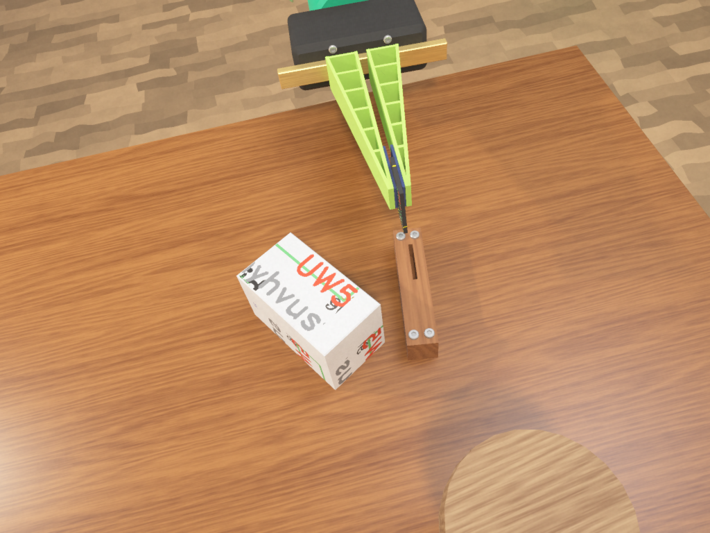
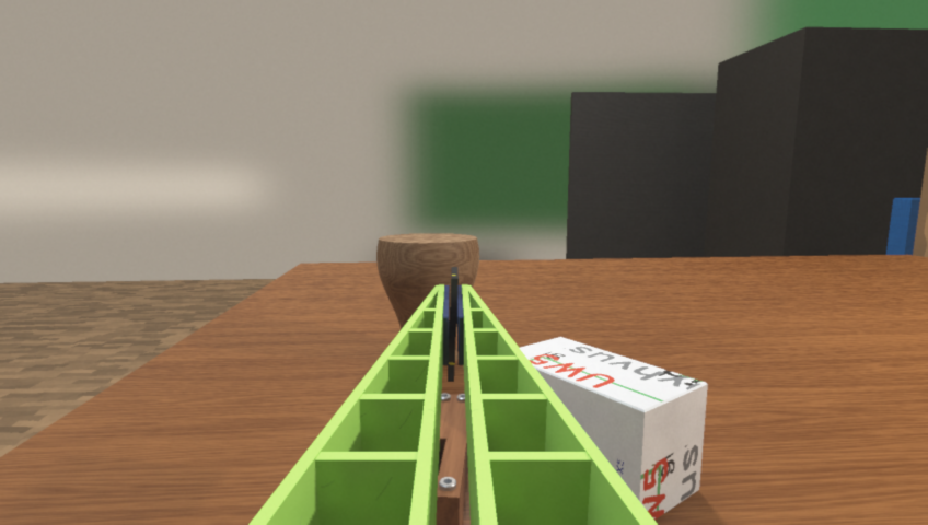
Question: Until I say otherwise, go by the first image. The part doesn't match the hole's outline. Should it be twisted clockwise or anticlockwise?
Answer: clockwise
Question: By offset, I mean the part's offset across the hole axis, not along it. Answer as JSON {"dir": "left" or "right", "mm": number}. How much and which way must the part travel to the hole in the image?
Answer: {"dir": "right", "mm": 5.4}
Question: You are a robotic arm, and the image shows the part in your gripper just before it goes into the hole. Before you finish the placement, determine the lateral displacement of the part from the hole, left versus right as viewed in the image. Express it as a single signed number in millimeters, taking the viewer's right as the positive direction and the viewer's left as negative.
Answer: -5.4 mm
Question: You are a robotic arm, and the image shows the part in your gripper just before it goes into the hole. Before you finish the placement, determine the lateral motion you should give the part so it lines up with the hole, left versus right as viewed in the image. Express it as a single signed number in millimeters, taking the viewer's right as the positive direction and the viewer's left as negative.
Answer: +5.4 mm
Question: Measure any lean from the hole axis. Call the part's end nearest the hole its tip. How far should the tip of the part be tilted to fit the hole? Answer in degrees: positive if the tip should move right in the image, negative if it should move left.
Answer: -2°
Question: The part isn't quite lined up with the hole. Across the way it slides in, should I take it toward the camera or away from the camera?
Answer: toward
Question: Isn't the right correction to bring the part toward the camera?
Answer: Yes
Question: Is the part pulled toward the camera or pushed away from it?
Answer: pushed
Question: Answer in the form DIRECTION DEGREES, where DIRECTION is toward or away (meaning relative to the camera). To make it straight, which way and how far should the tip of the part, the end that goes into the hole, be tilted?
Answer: toward 2
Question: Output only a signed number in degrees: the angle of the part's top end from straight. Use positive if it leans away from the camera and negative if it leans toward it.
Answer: -2
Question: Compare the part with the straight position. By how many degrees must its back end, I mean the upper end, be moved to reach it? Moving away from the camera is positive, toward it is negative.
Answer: +2°
